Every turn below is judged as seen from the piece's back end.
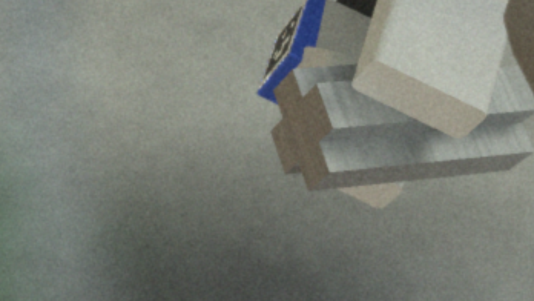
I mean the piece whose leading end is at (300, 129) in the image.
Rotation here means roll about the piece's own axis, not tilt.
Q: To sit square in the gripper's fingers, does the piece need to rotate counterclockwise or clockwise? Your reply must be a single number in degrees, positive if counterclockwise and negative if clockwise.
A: -2.0
